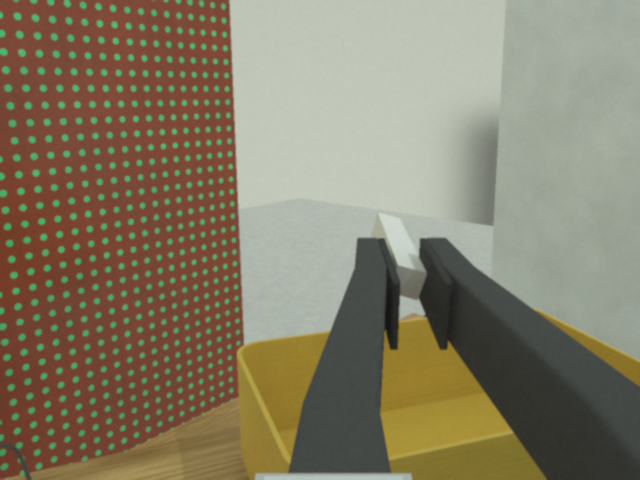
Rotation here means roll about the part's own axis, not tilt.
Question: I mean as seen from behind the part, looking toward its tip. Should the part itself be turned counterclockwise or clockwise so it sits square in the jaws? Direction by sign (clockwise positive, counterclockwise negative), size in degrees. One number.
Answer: -16
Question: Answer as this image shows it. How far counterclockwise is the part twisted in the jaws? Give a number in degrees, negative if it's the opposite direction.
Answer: -16
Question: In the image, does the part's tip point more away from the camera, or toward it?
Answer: away
